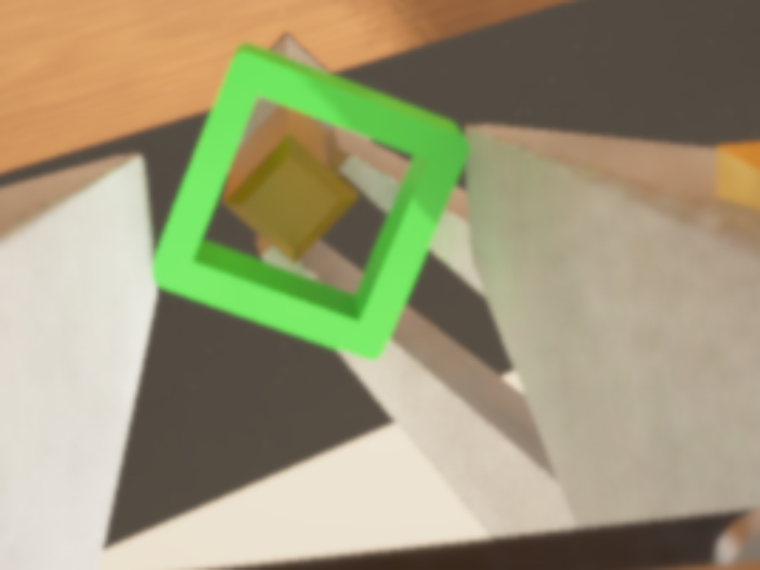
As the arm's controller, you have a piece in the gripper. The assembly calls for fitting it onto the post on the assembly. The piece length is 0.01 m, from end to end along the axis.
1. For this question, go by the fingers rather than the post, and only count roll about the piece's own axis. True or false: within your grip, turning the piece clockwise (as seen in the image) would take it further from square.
True
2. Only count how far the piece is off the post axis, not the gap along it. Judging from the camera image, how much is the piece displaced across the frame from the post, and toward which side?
2.3 mm toward the right
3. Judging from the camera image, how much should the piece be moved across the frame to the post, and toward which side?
2.3 mm toward the left
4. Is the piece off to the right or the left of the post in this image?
The right
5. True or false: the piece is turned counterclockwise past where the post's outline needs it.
True
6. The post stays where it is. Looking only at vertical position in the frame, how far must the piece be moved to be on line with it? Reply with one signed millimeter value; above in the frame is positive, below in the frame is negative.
-2.2 mm
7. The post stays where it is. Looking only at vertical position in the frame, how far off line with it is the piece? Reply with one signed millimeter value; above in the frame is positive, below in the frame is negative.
+2.2 mm
